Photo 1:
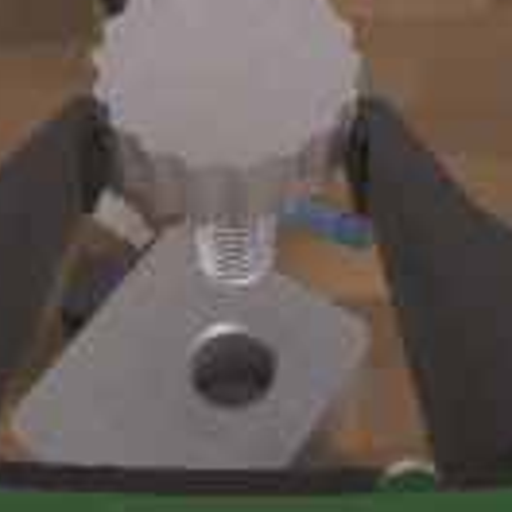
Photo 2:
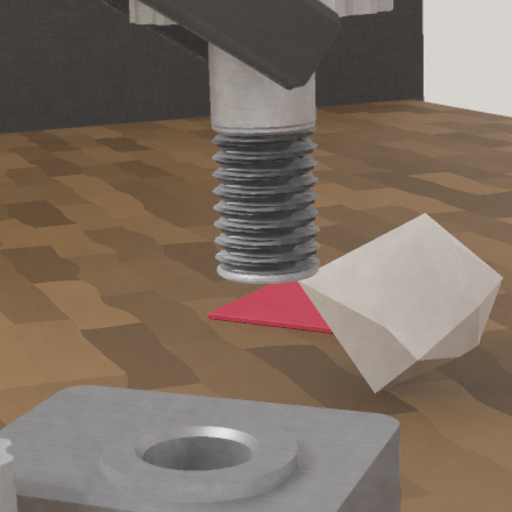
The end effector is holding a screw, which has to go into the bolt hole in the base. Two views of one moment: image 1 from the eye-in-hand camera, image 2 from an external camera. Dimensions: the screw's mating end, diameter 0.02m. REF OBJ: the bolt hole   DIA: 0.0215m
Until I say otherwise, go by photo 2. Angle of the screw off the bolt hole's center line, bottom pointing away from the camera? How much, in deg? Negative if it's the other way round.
0.0

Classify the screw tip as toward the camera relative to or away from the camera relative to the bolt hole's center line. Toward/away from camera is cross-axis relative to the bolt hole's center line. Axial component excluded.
away

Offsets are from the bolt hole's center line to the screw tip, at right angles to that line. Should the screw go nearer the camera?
Yes

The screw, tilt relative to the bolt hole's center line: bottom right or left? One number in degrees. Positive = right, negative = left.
0.0

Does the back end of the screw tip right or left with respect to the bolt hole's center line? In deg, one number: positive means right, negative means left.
0.0
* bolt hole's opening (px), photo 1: (232, 366)
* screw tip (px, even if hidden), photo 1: (232, 250)
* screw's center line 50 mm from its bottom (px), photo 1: (227, 117)
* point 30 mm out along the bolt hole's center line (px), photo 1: (229, 314)
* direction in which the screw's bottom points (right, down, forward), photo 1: [0.00, 0.65, 0.76]
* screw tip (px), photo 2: (267, 272)
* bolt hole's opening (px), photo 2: (197, 447)
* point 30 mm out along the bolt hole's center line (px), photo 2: (191, 297)
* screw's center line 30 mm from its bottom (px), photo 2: (263, 116)
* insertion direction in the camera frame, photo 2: [0.06, 0.98, 0.18]
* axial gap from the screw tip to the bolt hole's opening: 34 mm
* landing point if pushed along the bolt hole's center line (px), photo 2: (272, 441)
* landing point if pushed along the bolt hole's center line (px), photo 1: (235, 315)
